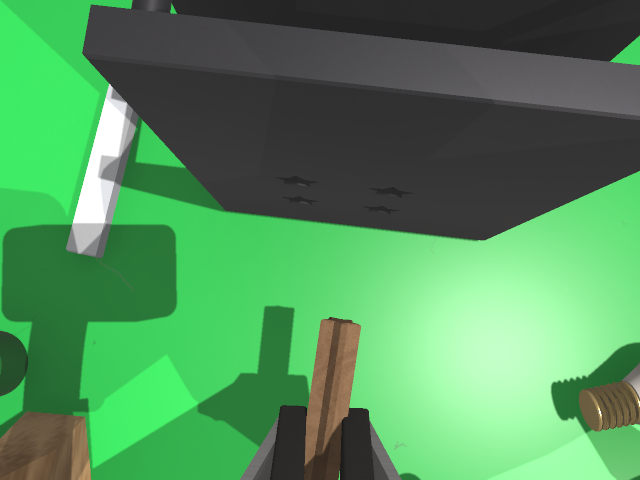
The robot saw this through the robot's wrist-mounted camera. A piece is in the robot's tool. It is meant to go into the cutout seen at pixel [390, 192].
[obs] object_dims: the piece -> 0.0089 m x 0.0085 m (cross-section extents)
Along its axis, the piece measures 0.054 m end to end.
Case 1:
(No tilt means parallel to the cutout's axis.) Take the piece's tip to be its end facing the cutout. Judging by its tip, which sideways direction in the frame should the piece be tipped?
Left
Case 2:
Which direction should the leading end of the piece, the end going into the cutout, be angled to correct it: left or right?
left
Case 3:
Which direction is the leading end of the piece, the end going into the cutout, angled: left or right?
right
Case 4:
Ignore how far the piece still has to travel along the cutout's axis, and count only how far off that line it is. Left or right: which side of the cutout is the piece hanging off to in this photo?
left
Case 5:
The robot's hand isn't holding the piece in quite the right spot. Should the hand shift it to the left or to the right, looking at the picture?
It should shift it to the right.
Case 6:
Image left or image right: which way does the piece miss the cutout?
Image left
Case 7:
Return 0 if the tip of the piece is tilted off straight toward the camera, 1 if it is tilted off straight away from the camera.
0
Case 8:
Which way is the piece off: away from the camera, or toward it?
away
